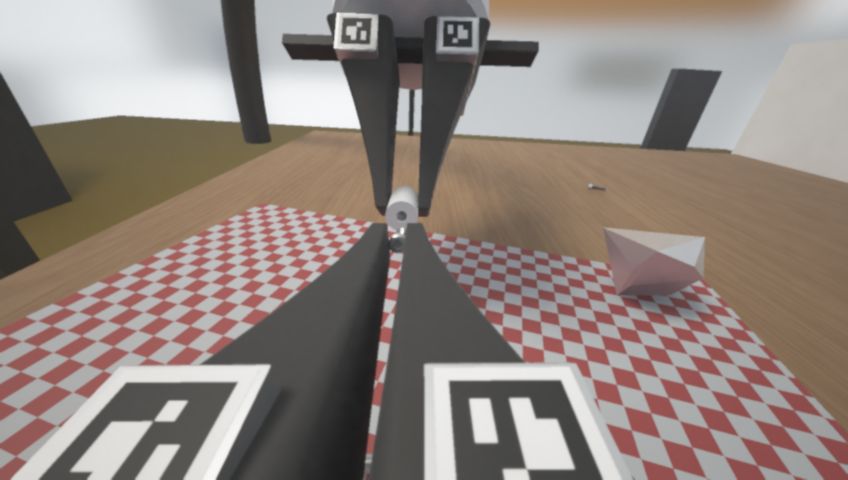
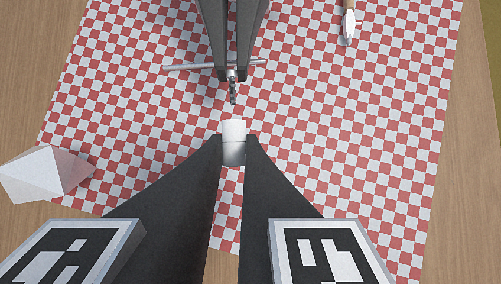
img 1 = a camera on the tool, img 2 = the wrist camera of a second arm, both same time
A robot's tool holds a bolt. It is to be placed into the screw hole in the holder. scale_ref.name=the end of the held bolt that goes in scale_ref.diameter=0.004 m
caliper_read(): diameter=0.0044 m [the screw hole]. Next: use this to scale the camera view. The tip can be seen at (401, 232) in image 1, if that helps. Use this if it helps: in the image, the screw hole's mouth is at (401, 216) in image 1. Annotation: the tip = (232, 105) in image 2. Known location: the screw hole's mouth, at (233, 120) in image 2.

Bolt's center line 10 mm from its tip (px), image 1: (399, 238)
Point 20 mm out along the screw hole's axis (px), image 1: (397, 236)
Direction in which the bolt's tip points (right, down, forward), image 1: [-0.01, -0.23, 0.97]
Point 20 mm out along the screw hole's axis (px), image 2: (232, 84)
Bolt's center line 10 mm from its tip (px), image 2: (232, 86)
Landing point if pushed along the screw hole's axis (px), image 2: (233, 121)
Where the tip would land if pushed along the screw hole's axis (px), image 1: (402, 223)
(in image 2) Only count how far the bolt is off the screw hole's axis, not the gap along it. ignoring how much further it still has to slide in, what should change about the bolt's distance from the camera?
make it closer
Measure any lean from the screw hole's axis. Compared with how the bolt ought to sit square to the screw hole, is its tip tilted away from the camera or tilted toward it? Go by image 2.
Away from the camera
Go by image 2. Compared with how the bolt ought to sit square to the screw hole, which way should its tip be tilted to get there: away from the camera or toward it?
Toward it
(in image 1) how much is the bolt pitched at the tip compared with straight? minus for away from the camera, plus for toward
-10.9°
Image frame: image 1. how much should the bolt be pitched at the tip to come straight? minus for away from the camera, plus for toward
+10.9°
